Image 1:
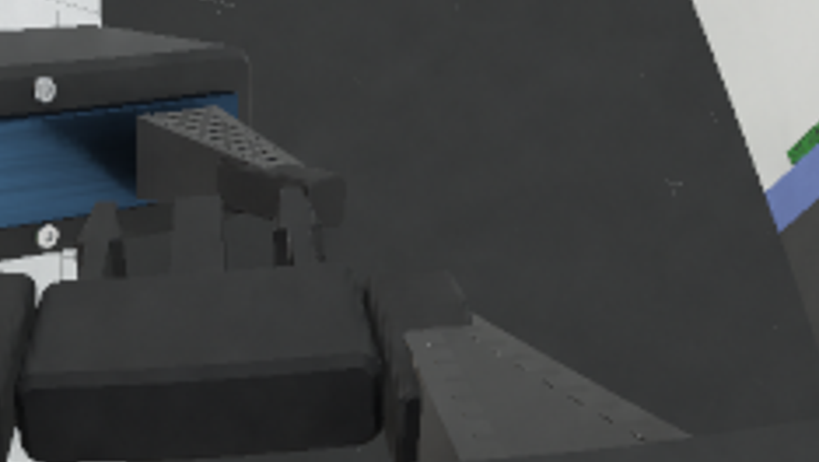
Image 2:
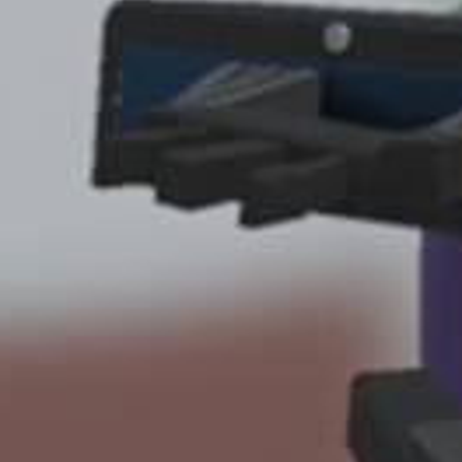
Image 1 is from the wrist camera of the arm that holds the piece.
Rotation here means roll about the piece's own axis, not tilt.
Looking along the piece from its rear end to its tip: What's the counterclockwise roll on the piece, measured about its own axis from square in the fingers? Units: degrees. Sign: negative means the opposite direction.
+5

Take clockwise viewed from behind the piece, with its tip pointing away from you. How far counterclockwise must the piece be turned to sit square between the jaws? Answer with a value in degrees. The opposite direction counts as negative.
-5

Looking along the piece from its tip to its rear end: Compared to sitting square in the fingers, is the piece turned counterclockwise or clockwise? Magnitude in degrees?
clockwise, 5 degrees
